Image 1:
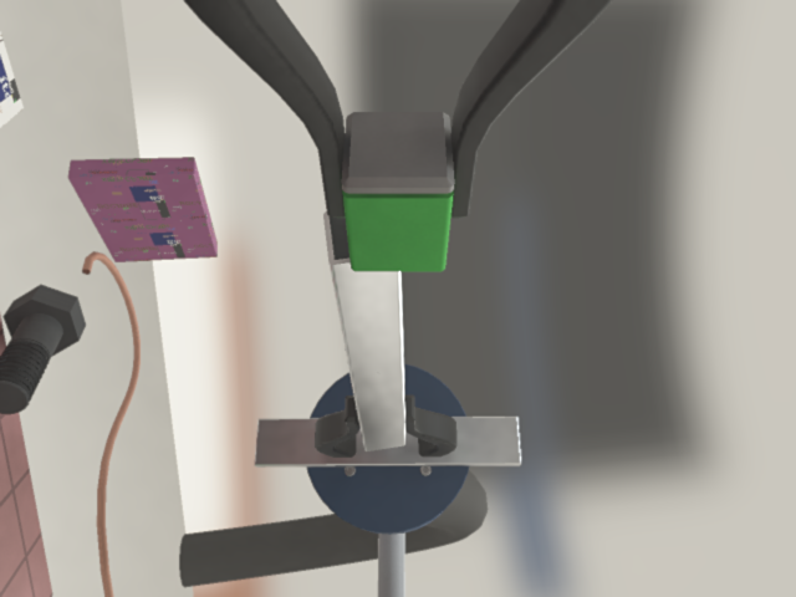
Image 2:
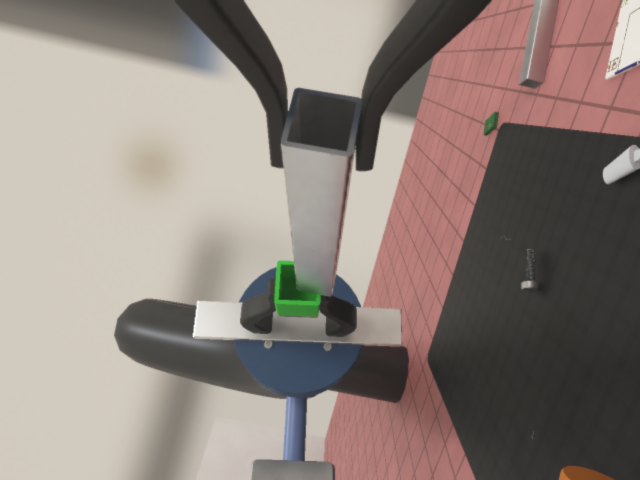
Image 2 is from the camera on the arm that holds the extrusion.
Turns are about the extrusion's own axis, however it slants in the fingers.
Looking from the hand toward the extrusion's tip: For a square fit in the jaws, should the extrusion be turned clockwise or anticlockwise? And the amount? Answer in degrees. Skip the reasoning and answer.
8.9 deg anticlockwise
